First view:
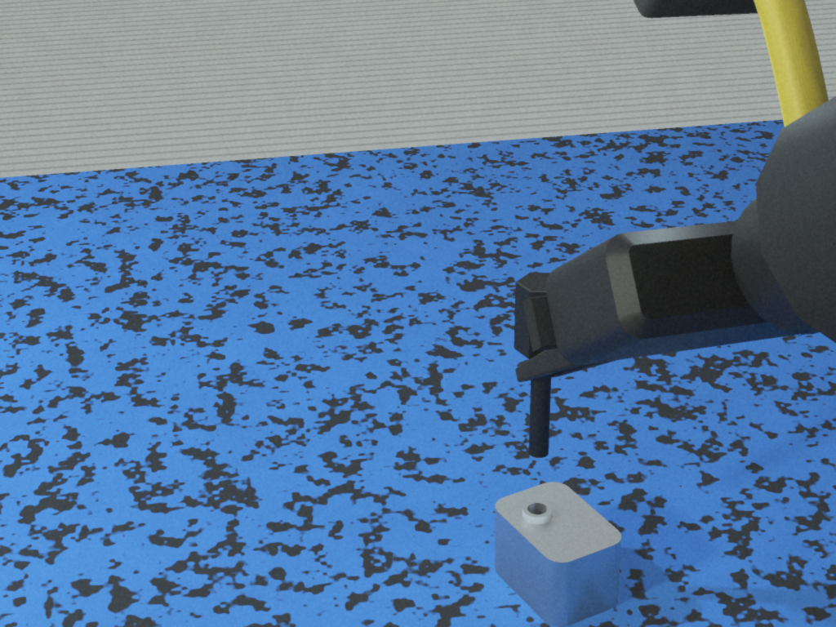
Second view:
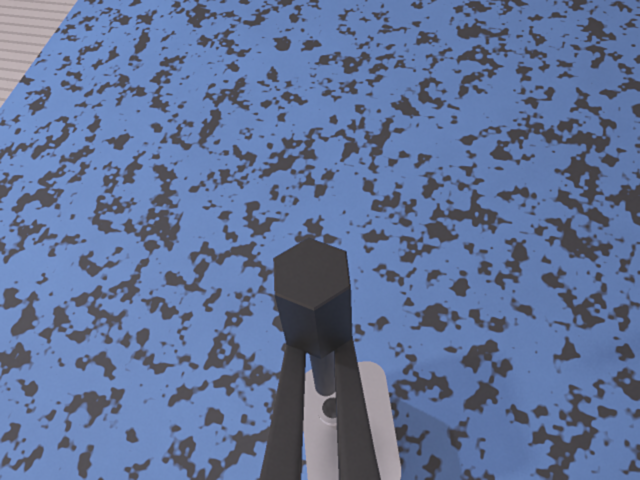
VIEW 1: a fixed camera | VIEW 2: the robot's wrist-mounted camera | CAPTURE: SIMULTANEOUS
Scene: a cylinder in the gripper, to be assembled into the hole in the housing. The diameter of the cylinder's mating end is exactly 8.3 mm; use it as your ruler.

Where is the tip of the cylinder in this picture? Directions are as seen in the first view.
(538, 453)
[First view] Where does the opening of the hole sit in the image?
(537, 508)
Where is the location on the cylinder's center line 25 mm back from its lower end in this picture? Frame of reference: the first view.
(540, 399)
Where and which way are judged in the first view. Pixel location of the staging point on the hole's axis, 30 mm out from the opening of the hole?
(538, 448)
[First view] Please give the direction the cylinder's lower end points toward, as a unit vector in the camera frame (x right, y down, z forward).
[0.00, 0.91, 0.41]
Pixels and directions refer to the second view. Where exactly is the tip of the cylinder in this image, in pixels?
(326, 385)
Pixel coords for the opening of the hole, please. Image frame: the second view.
(332, 407)
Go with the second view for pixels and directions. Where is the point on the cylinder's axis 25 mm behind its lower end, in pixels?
(322, 356)
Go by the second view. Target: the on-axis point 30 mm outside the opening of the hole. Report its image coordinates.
(325, 383)
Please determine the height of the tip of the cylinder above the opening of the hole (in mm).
27.5
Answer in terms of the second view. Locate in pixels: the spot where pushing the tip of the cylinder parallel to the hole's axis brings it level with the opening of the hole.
(332, 407)
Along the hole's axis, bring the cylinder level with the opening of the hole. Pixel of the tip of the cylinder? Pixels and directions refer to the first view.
(537, 508)
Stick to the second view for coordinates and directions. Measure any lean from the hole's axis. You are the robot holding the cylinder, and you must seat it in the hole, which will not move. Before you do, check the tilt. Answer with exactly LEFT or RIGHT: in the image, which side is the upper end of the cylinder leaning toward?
RIGHT
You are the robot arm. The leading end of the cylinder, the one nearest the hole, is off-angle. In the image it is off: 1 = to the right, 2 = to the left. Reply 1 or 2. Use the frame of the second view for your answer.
2
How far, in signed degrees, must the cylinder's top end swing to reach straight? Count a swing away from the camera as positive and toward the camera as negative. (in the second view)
-3°
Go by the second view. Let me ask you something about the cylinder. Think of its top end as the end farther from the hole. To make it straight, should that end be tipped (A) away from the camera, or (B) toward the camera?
B
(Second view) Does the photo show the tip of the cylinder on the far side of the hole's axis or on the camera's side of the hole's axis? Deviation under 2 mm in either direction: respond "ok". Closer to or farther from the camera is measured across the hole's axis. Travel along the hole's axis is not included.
ok
